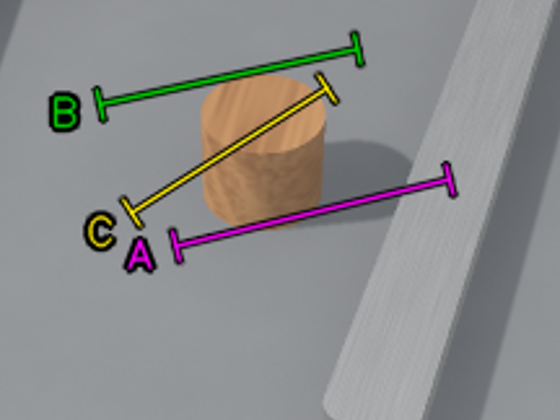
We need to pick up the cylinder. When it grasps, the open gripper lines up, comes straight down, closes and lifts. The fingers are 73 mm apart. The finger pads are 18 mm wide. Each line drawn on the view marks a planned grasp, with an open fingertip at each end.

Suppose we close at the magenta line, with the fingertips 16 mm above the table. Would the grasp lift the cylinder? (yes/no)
no
